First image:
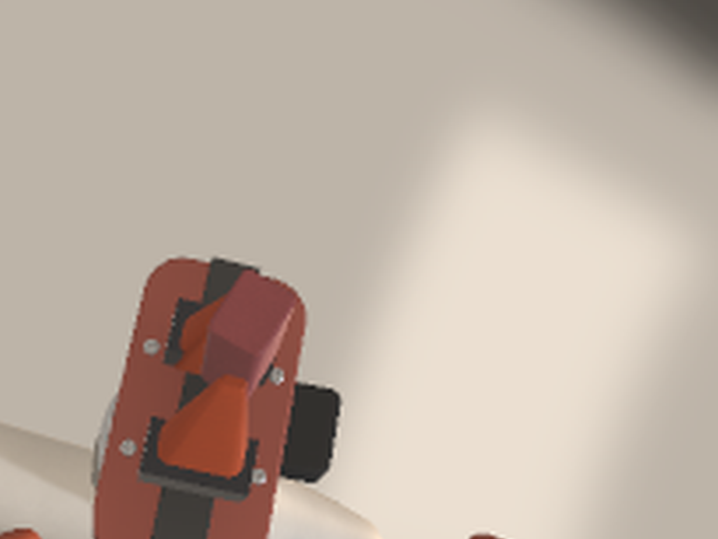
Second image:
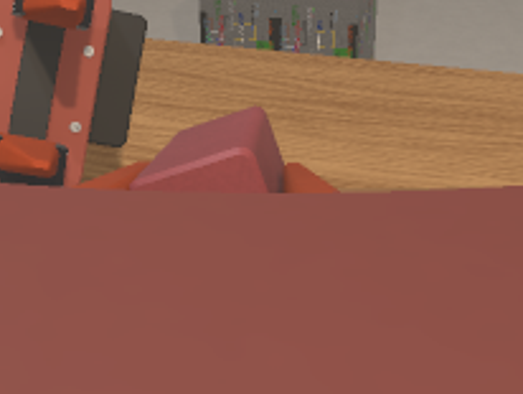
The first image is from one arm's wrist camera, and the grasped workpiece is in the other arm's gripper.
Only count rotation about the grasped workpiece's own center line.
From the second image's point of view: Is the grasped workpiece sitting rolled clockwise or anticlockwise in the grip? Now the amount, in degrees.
Anticlockwise, 19 deg
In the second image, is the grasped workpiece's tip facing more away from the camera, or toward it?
Away
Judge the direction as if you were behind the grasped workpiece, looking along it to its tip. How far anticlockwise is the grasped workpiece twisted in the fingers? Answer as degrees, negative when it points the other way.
19
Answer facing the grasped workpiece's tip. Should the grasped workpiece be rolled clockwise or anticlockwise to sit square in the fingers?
Anticlockwise
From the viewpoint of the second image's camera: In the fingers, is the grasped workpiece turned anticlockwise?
Yes
